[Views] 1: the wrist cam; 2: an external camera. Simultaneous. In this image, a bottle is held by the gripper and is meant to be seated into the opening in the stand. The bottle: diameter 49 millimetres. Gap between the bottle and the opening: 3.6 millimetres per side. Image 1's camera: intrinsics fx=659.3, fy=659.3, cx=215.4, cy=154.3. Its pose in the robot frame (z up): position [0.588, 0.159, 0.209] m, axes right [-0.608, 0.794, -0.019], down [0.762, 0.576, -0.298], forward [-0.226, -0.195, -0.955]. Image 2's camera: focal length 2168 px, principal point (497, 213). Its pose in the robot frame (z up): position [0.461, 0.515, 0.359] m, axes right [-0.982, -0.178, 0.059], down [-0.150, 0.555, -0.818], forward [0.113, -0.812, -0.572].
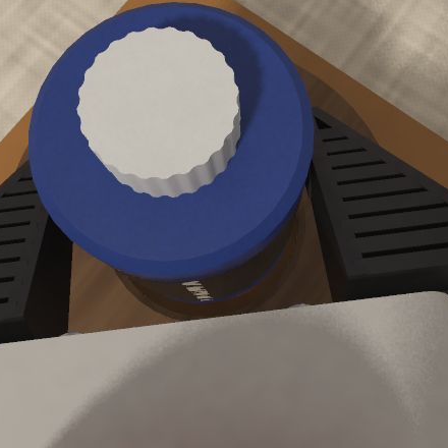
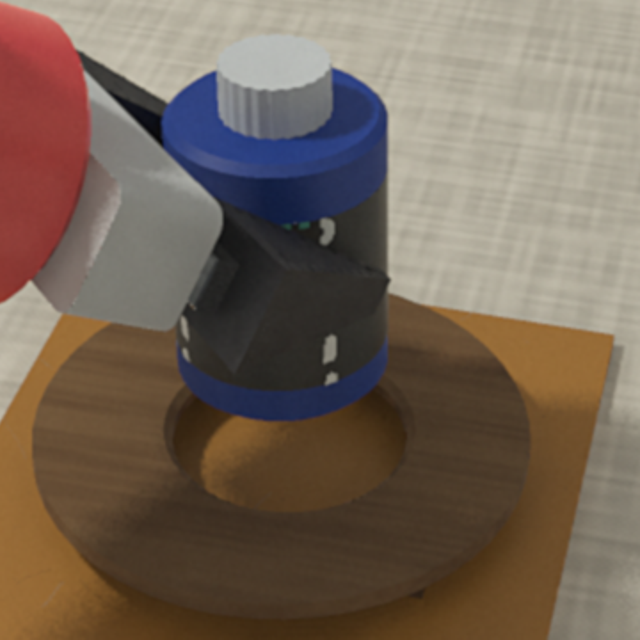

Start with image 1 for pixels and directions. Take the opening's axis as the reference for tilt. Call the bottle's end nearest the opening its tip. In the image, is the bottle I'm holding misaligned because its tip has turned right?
Yes
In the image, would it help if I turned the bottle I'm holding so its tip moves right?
No
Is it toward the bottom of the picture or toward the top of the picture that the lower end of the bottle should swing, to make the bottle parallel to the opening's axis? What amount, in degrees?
1 degree down
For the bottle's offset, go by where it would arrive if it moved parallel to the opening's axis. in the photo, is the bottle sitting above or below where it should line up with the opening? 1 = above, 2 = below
2
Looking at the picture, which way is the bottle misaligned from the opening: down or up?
Down
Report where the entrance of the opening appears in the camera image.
(204, 218)
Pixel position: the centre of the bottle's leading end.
(201, 209)
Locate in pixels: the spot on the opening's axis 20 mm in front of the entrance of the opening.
(201, 203)
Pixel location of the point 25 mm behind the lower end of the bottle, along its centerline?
(192, 187)
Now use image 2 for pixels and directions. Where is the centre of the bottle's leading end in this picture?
(283, 361)
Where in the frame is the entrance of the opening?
(290, 425)
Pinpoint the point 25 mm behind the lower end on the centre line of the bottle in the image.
(280, 273)
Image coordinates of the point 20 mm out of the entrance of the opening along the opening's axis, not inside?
(290, 360)
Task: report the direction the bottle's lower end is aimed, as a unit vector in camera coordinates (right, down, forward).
[-0.03, 0.84, 0.55]
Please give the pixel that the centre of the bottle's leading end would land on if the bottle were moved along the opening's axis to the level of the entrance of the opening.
(283, 427)
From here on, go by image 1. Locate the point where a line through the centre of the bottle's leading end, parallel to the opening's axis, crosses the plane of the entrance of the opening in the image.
(203, 224)
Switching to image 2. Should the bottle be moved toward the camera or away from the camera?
away from the camera
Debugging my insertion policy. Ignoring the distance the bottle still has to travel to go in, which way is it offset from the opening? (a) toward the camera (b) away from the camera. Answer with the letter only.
a
